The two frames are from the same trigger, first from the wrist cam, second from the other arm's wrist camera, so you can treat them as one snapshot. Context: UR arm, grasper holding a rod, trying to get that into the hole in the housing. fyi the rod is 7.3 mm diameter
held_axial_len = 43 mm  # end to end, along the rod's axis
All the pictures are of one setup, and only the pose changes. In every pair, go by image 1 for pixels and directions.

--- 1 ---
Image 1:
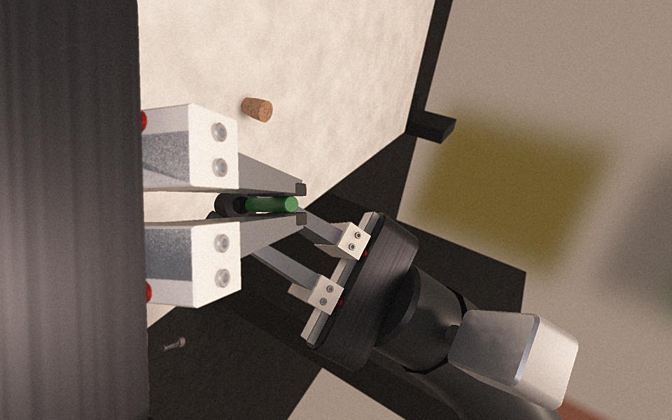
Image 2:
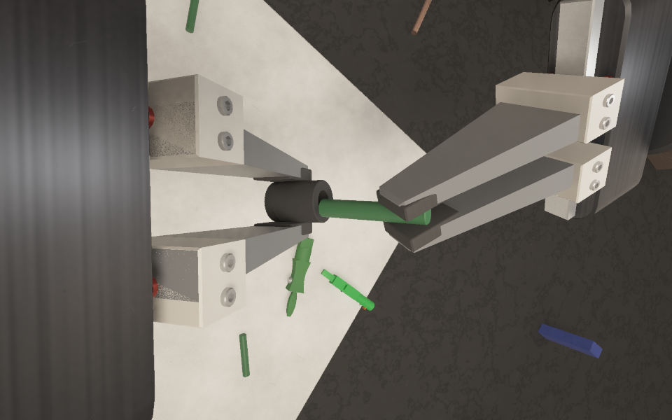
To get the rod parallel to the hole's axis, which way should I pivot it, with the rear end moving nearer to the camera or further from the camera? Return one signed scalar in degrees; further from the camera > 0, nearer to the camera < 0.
-5
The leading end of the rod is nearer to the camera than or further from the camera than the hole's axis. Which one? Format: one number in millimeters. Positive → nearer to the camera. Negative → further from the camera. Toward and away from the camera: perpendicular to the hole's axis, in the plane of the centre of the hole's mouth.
-5
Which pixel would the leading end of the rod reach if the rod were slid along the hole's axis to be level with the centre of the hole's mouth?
(250, 205)
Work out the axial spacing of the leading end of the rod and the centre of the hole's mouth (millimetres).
2

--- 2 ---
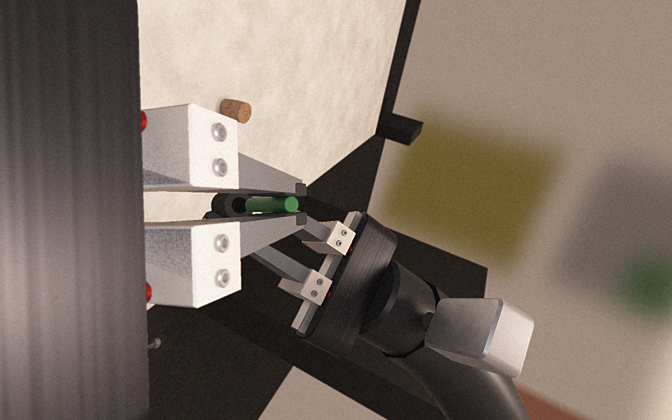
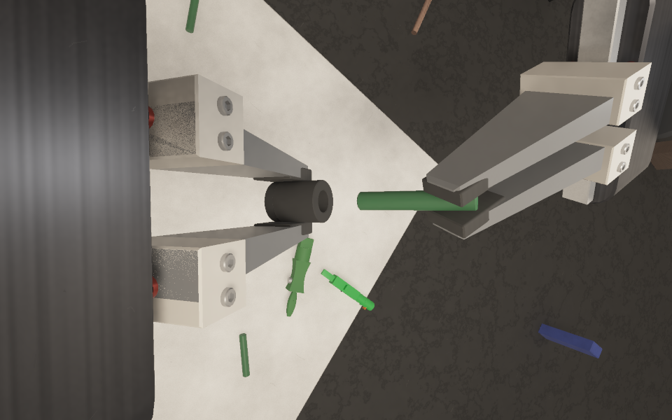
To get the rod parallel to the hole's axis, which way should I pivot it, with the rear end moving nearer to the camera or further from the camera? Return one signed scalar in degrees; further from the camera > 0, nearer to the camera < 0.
0
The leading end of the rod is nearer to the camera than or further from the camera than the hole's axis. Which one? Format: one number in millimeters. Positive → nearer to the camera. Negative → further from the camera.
0
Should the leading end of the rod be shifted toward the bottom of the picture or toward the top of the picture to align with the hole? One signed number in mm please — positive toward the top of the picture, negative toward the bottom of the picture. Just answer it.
0
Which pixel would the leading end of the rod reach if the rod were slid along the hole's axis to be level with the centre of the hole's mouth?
(239, 205)
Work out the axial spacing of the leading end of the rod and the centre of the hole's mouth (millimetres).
16

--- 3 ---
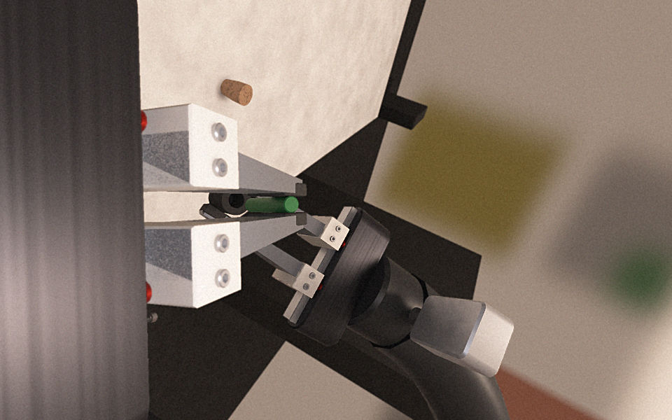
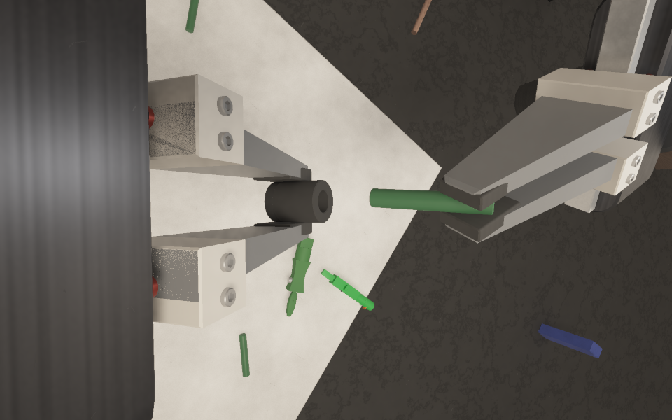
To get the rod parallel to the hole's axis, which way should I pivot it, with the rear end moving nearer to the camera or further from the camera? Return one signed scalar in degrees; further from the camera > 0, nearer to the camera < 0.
1
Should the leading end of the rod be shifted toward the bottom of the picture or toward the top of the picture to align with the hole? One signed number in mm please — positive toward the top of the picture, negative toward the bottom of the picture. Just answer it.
1
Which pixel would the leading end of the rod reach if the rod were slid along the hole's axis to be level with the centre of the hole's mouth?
(236, 202)
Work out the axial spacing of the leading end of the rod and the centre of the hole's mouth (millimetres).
22

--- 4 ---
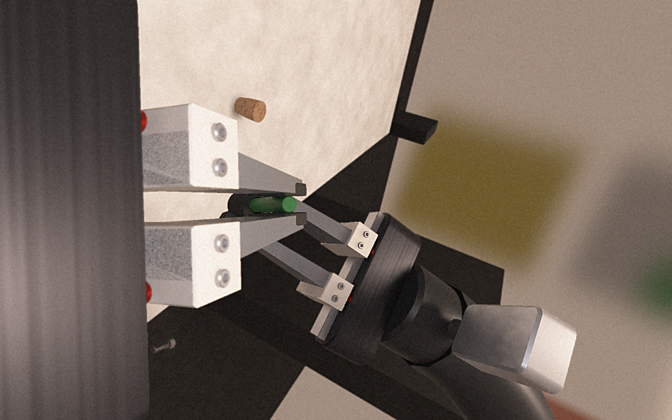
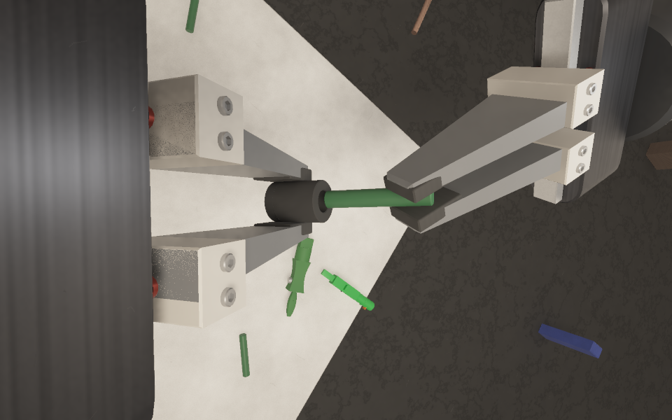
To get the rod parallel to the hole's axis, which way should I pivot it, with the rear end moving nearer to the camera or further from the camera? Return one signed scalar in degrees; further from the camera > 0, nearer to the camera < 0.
2
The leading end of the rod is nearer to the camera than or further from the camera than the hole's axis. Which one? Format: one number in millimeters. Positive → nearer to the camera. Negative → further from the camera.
2
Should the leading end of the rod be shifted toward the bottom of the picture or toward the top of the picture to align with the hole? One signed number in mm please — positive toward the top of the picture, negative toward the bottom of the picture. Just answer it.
0
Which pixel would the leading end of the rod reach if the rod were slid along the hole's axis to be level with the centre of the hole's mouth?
(254, 205)
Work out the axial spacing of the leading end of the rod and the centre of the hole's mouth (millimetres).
1

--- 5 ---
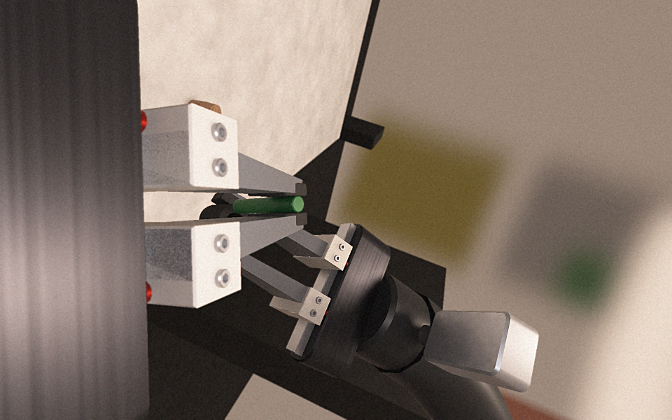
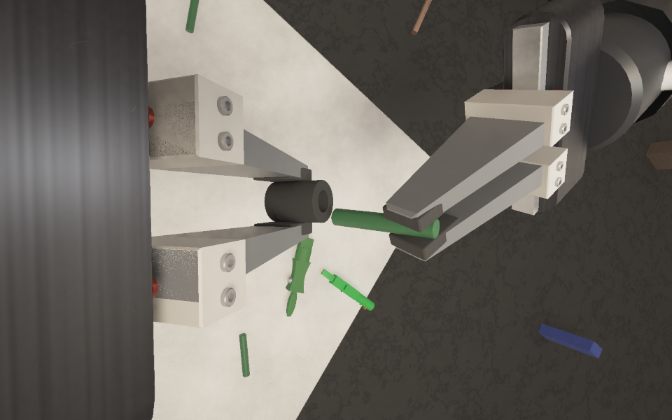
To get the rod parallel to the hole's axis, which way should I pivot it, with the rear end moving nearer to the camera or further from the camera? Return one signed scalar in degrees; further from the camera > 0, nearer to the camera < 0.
-8
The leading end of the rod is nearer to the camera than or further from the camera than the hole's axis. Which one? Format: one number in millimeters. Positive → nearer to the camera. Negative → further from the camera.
0
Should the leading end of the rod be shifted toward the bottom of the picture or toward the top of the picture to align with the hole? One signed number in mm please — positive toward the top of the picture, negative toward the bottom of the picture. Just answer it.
-8
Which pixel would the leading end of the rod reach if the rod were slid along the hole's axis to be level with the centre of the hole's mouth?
(235, 206)
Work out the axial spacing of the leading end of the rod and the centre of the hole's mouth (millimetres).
3
